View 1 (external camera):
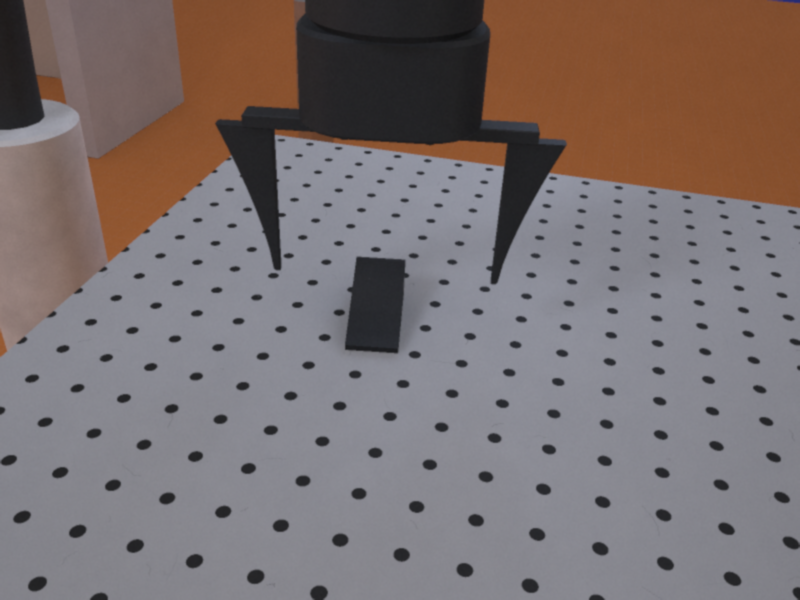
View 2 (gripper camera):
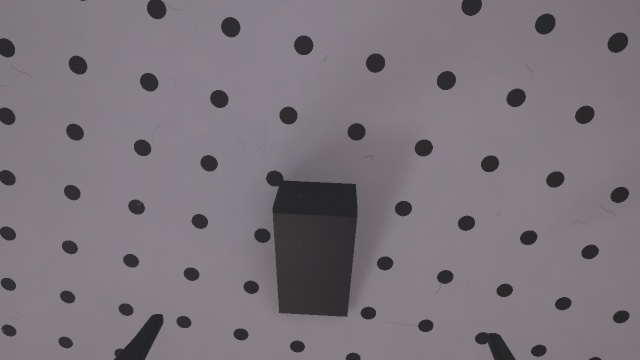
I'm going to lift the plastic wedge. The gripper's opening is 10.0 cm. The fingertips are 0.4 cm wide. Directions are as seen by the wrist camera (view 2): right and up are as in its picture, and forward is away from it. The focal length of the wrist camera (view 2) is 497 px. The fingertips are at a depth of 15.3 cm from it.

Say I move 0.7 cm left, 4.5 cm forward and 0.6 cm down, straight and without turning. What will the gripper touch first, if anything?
The table

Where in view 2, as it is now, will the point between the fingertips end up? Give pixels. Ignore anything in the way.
[304, 309]
